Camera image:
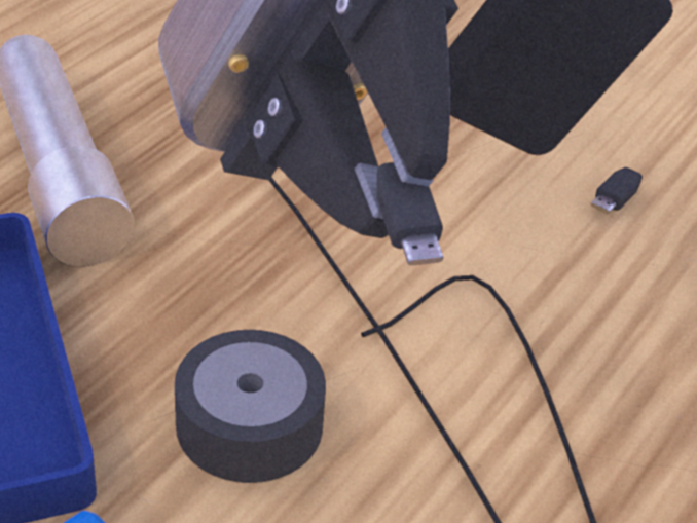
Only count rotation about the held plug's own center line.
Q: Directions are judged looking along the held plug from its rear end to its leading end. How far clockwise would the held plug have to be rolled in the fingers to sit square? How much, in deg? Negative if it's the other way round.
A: -25.6
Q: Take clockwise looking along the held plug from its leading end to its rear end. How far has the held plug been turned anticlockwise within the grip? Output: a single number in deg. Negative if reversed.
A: 25.6
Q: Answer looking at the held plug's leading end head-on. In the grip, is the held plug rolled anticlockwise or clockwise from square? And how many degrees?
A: Anticlockwise, 25.6 degrees
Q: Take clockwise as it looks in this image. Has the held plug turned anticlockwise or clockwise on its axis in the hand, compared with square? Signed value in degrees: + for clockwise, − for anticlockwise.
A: -25.6
